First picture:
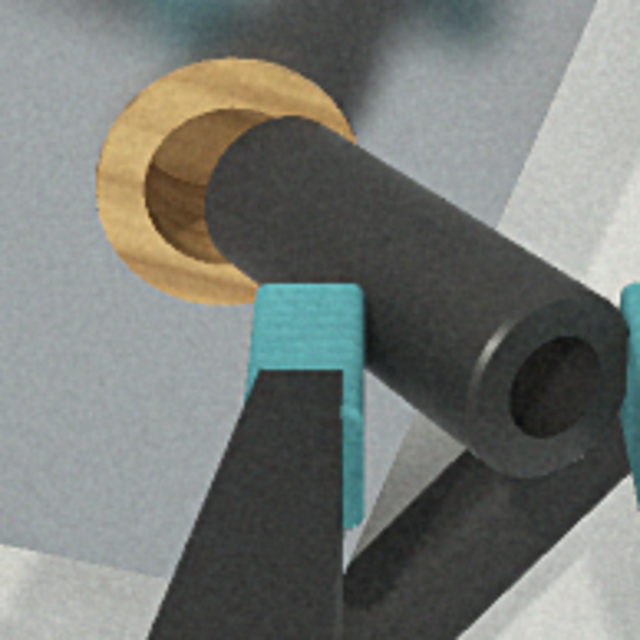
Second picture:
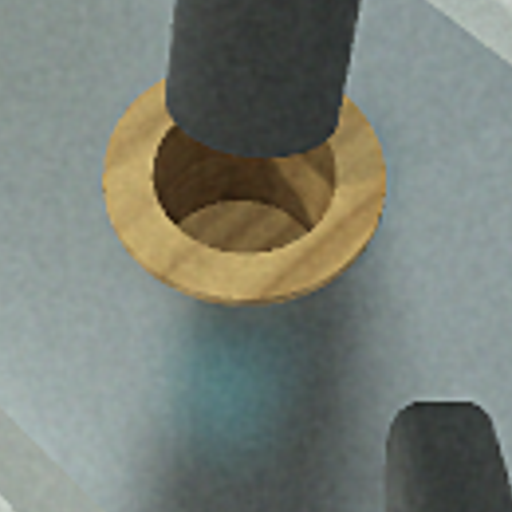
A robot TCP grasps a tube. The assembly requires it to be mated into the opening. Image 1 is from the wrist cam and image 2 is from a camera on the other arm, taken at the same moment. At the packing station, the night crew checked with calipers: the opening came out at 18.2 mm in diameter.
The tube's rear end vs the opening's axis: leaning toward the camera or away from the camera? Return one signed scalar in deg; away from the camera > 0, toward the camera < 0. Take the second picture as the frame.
21

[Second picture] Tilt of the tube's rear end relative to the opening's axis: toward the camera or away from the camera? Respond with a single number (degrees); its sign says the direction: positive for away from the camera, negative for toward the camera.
21

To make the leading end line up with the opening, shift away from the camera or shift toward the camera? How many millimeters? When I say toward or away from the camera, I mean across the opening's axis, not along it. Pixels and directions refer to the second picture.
4.6 mm toward

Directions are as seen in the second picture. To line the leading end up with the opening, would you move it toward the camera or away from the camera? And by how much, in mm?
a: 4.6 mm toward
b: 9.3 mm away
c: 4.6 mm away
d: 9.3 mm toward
a
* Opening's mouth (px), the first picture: (231, 188)
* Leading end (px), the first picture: (279, 195)
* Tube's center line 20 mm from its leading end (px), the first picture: (379, 264)
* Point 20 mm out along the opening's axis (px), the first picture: (253, 276)
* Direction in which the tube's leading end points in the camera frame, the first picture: [-0.53, -0.35, 0.77]
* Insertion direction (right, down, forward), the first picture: [-0.19, -0.45, 0.87]
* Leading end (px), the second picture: (252, 104)
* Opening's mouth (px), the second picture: (244, 172)
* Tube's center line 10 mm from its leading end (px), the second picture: (265, 18)
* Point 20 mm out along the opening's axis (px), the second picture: (250, 54)
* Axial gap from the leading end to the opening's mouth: 5.3 mm
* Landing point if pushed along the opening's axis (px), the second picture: (250, 133)
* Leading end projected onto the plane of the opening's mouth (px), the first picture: (273, 174)

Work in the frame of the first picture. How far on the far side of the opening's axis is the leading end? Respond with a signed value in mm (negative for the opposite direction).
-0.3

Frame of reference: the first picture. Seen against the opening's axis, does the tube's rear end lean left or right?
Right
